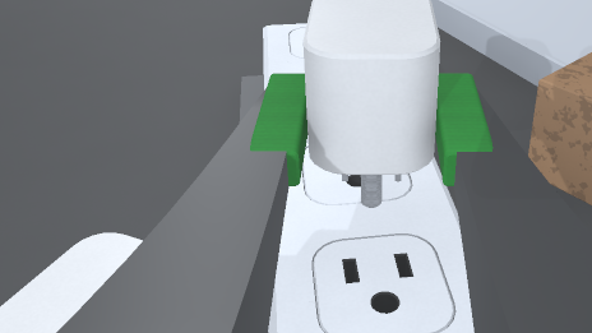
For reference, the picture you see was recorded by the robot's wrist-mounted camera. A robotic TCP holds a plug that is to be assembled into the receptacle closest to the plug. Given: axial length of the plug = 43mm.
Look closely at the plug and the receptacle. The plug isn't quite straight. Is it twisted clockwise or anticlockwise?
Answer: clockwise
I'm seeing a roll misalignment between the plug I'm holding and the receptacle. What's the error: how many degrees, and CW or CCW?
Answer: 9° CW
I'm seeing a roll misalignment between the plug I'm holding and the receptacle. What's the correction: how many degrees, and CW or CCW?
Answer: 9° CCW
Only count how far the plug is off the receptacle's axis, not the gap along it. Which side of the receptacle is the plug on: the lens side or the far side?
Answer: the far side
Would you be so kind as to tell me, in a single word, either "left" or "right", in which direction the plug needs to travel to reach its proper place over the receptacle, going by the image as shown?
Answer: right
